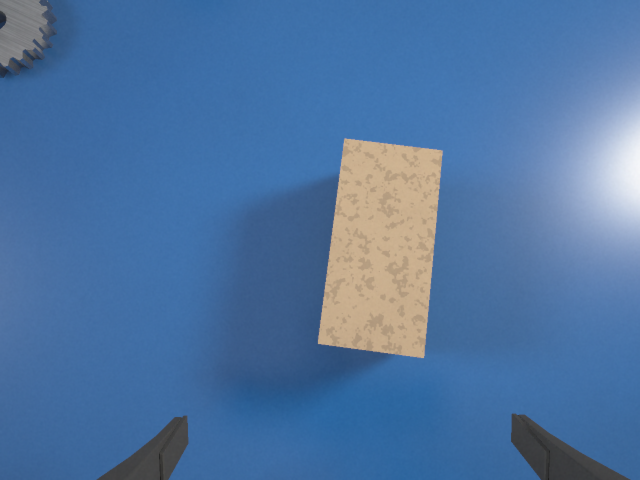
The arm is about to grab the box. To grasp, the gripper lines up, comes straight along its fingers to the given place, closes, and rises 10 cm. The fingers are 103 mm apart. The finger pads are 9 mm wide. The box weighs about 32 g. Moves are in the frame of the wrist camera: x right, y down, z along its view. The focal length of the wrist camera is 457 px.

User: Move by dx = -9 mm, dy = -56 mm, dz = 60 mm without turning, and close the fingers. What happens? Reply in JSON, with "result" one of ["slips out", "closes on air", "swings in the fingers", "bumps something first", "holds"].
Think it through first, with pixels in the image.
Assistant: Open fingertips: (206, 249) and (434, 246)
Their height above the table: 7 mm
Way in: clear.
The fingers overlap it by 37 mm from their tips.
Width at the pads: 38 mm
Once gripped, the pads press on it head-on.
Weight: about 32 g
Center of mass: (376, 251)
The pads can hold that.
Answer: {"result": "holds"}

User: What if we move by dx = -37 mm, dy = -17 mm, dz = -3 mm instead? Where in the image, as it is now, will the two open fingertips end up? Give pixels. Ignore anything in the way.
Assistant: (66, 378) and (395, 375)

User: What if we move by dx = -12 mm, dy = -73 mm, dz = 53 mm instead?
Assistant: (195, 211) and (431, 208)
